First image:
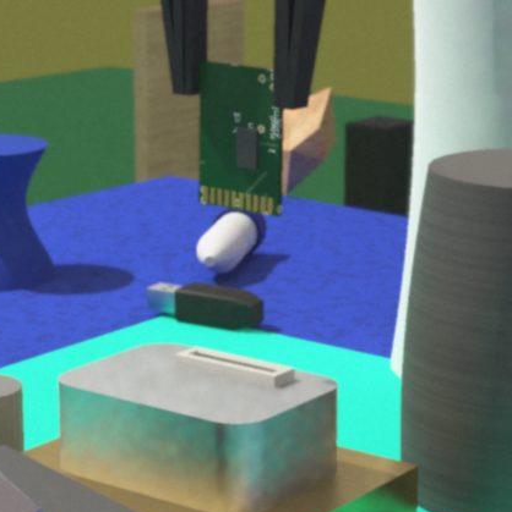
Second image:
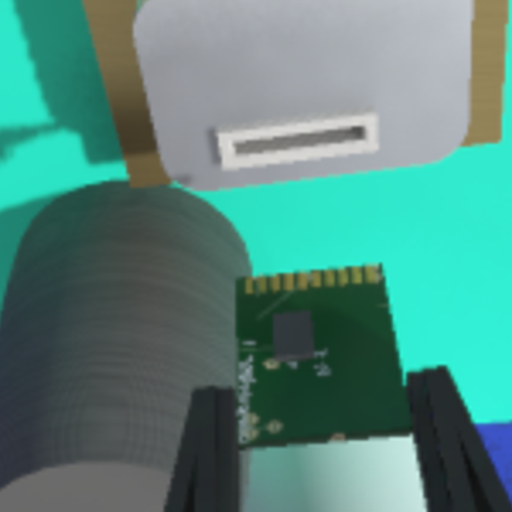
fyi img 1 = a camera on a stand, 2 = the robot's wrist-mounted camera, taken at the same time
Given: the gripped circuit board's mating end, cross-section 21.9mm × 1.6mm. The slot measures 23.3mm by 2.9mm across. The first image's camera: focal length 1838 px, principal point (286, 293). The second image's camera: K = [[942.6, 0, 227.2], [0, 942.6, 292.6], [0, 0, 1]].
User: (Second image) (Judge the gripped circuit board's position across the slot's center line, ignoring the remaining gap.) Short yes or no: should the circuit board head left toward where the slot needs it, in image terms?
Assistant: No
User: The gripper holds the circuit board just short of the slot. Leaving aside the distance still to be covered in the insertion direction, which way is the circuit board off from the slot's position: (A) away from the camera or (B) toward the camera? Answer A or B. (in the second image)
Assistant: A
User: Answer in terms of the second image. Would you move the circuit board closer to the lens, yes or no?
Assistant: Yes
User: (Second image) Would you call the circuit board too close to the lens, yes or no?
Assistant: No
